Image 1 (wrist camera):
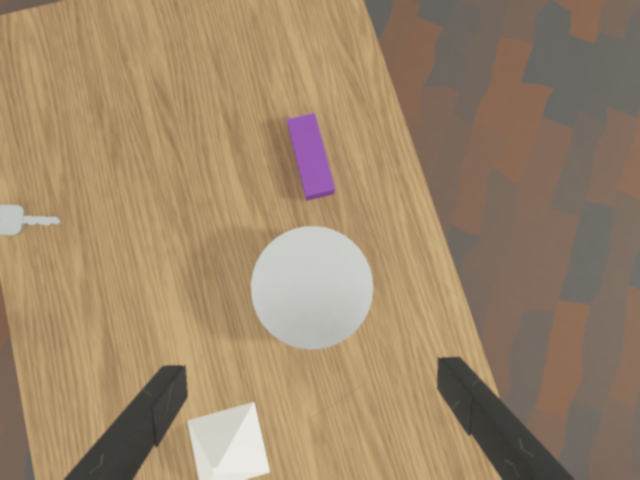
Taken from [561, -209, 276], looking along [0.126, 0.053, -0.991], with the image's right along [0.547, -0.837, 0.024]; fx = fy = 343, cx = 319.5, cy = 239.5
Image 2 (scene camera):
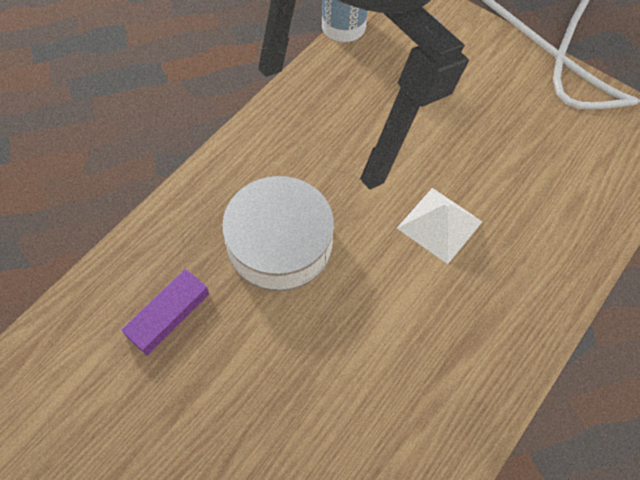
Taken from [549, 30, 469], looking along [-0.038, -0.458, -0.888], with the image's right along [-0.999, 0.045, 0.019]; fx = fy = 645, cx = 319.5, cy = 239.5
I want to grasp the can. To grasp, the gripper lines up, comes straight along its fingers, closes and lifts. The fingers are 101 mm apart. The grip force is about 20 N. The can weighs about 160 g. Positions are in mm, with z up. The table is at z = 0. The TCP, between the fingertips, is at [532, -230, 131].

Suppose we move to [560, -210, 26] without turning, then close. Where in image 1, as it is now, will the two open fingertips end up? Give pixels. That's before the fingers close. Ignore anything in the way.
[240, 290] and [380, 286]

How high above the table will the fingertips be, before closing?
26 mm

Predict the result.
It's held firmly, and lifts cleanly.
